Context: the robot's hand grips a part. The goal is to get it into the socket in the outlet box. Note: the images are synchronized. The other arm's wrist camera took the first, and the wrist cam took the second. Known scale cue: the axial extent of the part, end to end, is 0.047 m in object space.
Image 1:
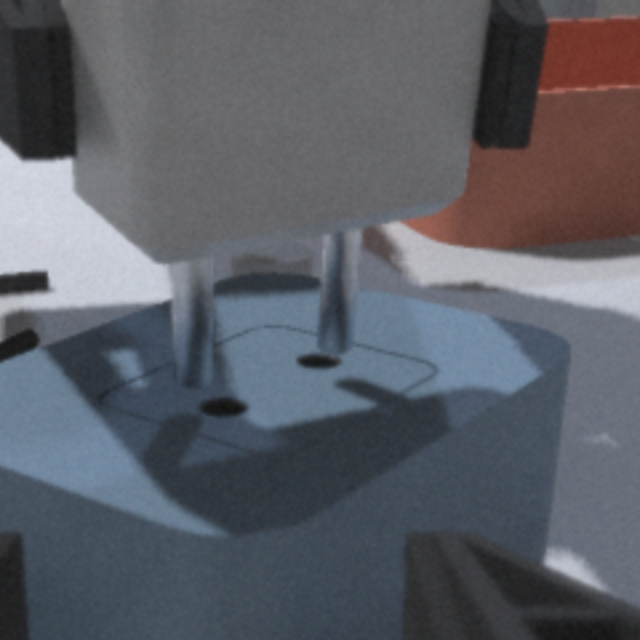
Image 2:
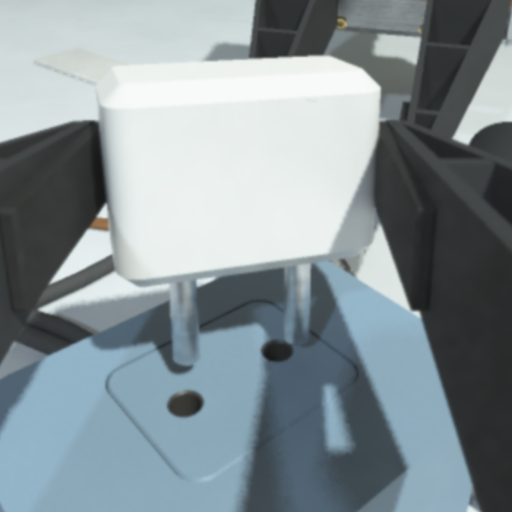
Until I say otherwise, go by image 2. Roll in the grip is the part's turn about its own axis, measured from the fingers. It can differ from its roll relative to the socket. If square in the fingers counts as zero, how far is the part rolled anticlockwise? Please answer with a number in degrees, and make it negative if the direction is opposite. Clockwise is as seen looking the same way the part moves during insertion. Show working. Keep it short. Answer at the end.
Across its tip, its midline runs from (174, 362) to (308, 338)
Square in the fingers, that would run from (174, 349) to (312, 349)
So it's rolled about 18° anticlockwise
Answer: 18

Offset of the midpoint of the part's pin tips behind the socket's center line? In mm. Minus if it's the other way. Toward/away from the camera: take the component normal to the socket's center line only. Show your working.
Image 2: tip at (243, 349), socket at (233, 375)
Image 1: tip at (265, 365), socket at (273, 383)
Let g be the gap along the axis, d the offset away from image 2's camera, and s the offset to the right in image 2
s ≈ 1.7 mm
In image 2 it looks 4.1 mm out along the axis: 0.73 g + 0.69 d - 0.01 s = 4.1
In image 1 it looks 2.0 mm out along the axis: 0.93 g - 0.34 d - 0.11 s = 2.0
Solving: g = 3.3 mm, d = 2.5 mm
Answer: 2.5

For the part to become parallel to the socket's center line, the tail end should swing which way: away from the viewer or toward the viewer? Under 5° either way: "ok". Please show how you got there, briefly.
Tip at (243, 349)
30 mm back along its center line: (239, 181)
If it were straight, that would be at (240, 192)
The difference has a component of 13.0 px away from the viewer
At about 3.09 px/mm, that's 13.0 / 3.09 = 4.2 mm
Its tail end leans asin(4.2 / 30) = 8° that way, so its tip points toward the viewer
Answer: toward

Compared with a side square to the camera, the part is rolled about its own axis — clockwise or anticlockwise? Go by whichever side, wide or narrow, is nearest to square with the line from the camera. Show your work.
Across its tip, its midline runs from (174, 362) to (308, 338)
Square to the camera, that would run from (173, 352) to (311, 346)
So it's rolled about 13° anticlockwise
Answer: anticlockwise

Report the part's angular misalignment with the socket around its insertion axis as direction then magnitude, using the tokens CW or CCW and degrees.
CW 23
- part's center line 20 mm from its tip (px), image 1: (272, 196)
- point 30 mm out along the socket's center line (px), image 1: (273, 117)
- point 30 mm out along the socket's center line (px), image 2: (228, 220)
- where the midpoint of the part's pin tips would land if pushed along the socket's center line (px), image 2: (243, 364)
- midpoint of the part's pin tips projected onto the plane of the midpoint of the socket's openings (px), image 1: (265, 392)
